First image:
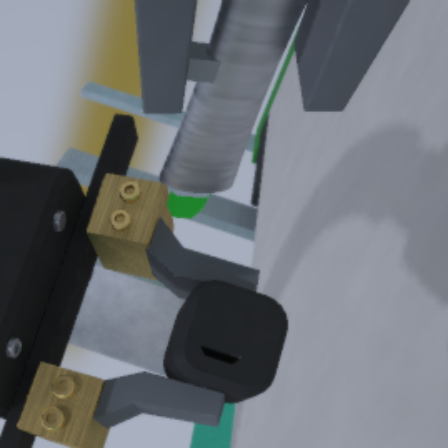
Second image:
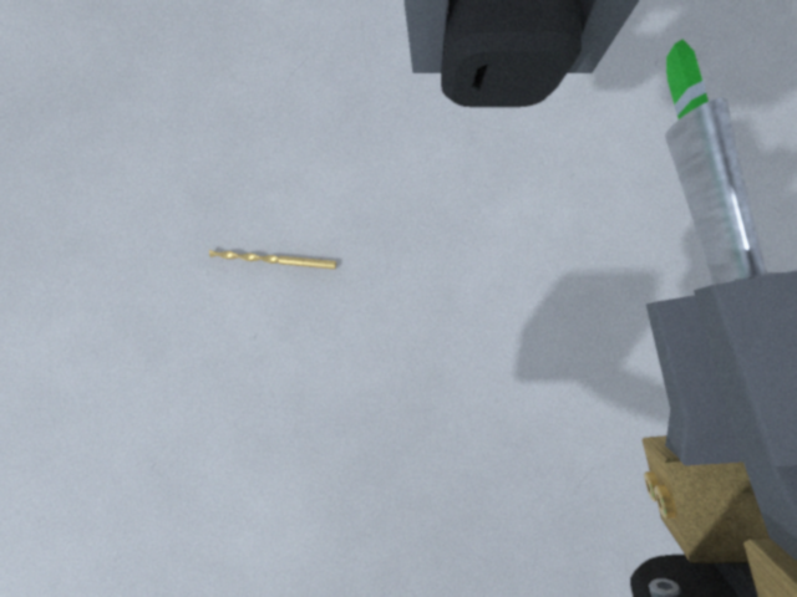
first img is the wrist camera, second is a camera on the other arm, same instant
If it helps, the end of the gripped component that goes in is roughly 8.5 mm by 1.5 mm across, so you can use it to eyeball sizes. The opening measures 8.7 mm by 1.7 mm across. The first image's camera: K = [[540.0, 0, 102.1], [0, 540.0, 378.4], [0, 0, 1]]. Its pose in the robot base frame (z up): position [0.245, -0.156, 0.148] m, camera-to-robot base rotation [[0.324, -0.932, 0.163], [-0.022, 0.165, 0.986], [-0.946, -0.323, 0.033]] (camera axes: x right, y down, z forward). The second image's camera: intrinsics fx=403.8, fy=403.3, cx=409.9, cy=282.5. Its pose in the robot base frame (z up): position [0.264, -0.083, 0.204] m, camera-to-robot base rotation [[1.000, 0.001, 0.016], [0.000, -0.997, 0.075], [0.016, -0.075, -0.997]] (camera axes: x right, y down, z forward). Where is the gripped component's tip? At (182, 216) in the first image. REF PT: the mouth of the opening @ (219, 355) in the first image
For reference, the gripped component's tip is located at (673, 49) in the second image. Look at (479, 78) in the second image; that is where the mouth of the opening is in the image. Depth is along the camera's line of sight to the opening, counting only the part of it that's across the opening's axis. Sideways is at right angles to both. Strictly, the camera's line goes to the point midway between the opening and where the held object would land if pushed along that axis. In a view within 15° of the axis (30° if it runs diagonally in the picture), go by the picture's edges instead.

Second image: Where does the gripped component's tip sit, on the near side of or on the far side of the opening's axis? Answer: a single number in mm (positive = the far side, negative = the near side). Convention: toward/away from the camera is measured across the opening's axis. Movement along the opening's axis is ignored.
-7.1

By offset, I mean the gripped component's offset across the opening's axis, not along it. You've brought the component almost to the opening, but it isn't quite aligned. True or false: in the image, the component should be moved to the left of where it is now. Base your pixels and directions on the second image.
True

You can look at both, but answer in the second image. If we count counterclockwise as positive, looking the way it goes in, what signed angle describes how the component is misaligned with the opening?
17.5°

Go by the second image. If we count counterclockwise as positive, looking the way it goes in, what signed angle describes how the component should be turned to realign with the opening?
-17.5°
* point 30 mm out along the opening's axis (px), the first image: (266, 320)
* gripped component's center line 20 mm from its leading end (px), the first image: (208, 147)
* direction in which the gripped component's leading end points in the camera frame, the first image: [-0.11, 0.37, 0.92]
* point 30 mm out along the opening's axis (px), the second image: (481, 230)
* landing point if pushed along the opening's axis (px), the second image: (672, 13)
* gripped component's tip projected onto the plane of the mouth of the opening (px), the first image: (177, 227)

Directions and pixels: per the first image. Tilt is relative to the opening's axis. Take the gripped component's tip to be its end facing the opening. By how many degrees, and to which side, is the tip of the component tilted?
3.6° to the left

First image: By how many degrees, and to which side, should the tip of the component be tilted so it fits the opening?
3.6° to the right

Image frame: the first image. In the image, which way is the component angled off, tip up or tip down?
Tip down
